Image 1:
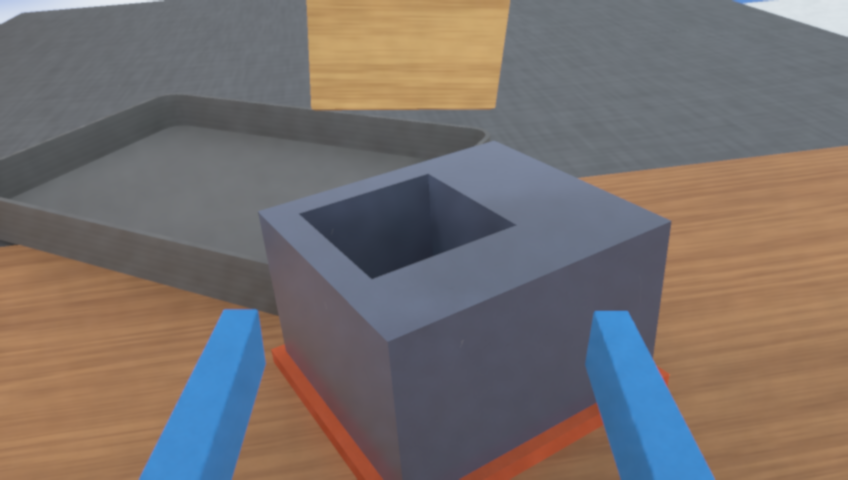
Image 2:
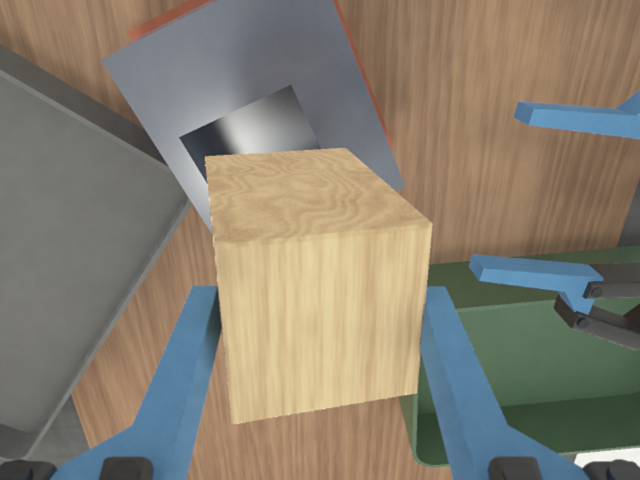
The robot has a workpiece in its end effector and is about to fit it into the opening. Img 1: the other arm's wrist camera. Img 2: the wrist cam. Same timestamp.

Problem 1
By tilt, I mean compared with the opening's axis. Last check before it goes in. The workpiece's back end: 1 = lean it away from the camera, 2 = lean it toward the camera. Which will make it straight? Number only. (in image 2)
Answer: 1
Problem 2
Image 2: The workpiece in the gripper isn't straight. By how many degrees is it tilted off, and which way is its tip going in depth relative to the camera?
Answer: 7°, tip away from the camera
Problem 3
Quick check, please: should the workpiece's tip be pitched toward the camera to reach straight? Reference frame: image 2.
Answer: Yes
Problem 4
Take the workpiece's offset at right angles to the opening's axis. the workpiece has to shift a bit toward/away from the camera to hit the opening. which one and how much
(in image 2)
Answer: away, 1 mm
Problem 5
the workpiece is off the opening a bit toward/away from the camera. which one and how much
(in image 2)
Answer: toward, 1 mm
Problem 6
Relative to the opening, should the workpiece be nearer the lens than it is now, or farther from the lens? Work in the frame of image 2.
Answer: Farther
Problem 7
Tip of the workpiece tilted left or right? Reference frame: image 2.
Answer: Left
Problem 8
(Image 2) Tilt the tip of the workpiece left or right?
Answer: Right
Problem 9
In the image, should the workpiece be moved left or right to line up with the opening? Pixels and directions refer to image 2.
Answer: Left
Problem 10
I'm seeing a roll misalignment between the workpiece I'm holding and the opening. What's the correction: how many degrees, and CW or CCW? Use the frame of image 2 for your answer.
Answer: 24° CCW
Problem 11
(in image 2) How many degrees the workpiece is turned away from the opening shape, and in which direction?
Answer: 24° clockwise
